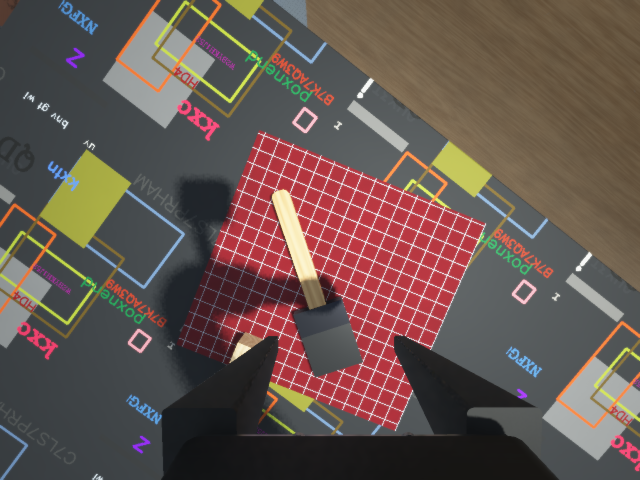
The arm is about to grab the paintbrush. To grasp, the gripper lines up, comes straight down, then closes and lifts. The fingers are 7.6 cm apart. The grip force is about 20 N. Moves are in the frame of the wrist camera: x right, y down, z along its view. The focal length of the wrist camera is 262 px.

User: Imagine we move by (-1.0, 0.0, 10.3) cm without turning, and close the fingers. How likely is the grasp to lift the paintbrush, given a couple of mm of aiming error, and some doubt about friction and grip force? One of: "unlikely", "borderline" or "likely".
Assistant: borderline

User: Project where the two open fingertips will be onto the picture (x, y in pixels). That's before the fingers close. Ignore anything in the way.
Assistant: (284, 304) and (357, 304)

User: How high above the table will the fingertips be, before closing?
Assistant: 1.0 cm

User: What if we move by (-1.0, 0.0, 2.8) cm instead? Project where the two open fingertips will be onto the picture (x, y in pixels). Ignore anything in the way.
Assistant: (270, 328) and (370, 328)

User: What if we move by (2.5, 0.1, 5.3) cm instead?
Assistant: (316, 320) and (405, 320)

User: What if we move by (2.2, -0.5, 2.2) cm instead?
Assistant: (312, 325) and (415, 325)

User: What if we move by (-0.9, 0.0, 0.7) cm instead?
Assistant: (267, 339) and (378, 338)

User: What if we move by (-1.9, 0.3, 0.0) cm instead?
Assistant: (248, 347) and (364, 347)

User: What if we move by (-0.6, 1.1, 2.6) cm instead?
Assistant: (275, 344) and (376, 344)

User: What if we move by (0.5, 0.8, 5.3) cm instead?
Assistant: (294, 327) and (382, 327)
